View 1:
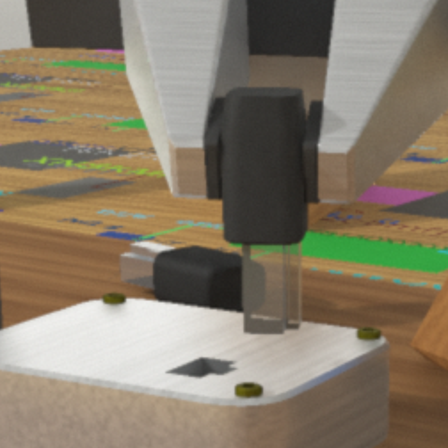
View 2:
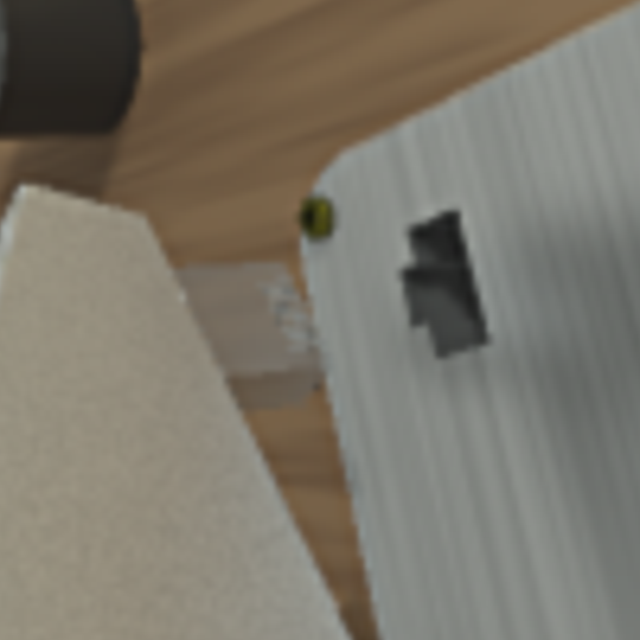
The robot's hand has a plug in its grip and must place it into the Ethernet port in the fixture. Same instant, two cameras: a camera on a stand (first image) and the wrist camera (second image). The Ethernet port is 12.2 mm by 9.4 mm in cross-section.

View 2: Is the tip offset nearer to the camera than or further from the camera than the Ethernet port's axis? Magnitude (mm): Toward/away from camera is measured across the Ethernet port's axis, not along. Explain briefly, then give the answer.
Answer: View 2: tip at (294, 332), Ethernet port at (446, 284)
View 1: tip at (267, 326), Ethernet port at (201, 367)
Let g be the gap along the axis, d the offset away from view 2's camera, and s the offset downward in view 2
s ≈ 3.2 mm
In view 2 it looks 14.2 mm out along the axis: 0.74 g + 0.67 d - 0.01 s = 14.2
In view 1 it looks 6.7 mm out along the axis: 0.97 g - 0.17 d + 0.19 s = 6.7
Solving: g = 8.4 mm, d = 12.0 mm
So: Further, 12.0 mm
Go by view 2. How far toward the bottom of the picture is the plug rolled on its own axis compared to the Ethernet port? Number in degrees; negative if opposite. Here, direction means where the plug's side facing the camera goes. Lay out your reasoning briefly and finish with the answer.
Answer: Across its tip, its midline runs from (268, 282) to (320, 385)
Matched to the Ethernet port, that would run from (281, 271) to (306, 394)
So it's rolled about 23° toward the top of the picture
So: -23
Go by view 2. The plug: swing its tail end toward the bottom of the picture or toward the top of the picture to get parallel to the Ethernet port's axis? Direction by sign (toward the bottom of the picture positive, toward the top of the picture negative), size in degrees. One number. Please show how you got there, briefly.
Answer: Tip at (294, 332)
10 mm back along its center line: (204, 340)
If it were straight, that would be at (203, 340)
The difference has a component of 0.1 px toward the top of the picture
At about 11.28 px/mm, that's 0.1 / 11.28 = 0.0 mm
Its tail end leans asin(0.0 / 10) = 0° that way
So: 0
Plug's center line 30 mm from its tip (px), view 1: (265, 143)
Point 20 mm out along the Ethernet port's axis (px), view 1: (199, 250)
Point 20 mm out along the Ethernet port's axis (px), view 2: (262, 297)
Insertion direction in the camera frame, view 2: [0.88, -0.01, 0.47]
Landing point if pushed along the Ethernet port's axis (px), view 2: (365, 326)
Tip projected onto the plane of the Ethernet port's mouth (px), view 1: (267, 375)
